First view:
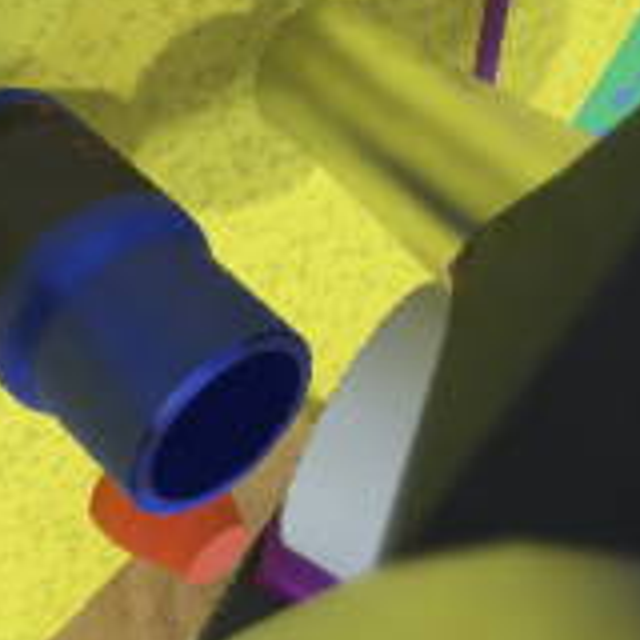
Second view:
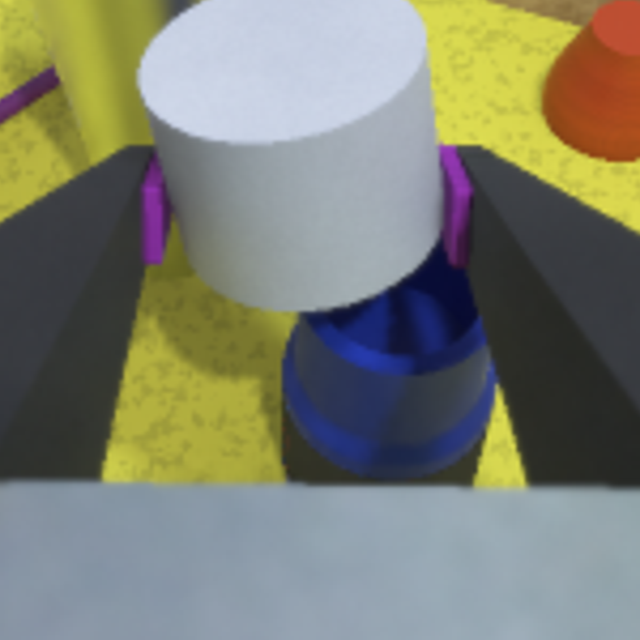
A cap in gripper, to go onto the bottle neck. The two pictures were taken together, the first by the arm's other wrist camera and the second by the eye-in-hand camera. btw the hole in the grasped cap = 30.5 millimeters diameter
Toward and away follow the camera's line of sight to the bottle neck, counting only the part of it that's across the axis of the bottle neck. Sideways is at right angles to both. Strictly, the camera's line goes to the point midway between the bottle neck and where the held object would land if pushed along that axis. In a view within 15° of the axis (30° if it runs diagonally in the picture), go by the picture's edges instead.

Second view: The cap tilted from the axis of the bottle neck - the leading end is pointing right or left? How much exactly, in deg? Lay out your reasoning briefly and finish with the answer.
Leading end at [312, 217]
20 mm back along its center line: [288, 96]
If it were straight, that would be at [314, 117]
The difference has a component of 28.7 px left
At about 8.22 px/mm, that's 28.7 / 8.22 = 3.5 mm
Its tail end leans asin(3.5 / 20) = 10° that way, so its leading end points right
=> right, 10°
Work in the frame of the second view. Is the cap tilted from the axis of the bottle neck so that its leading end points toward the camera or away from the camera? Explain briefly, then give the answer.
If it were straight, the cap would be seen about 37° from end-on
It's seen about 49° from end-on
Its tail end leans 49 - 37 = 12° away from the camera, so its leading end points toward the camera
=> toward
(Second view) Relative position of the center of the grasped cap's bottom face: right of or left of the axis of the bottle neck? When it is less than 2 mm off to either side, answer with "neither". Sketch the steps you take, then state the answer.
Leading end at [312, 217], bottle neck at [399, 282]
Gap along the axis ≈ 13.1 mm
Pushed straight on, it lands at [310, 272]
Its miss has a component of 89.7 px left
Scale that way ≈ 7.21 px/mm
Offset = 89.7 / 7.21 = 12.4 mm
=> left
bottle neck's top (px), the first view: [228, 427]
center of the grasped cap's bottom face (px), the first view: [365, 414]
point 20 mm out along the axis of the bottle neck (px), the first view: [340, 537]
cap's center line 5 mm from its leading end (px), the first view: [402, 435]
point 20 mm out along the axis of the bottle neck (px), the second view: [410, 194]
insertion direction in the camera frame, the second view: [0.03, 0.66, 0.75]
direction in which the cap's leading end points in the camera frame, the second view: [0.18, 0.79, 0.58]
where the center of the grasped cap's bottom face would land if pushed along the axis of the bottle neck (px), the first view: [290, 347]
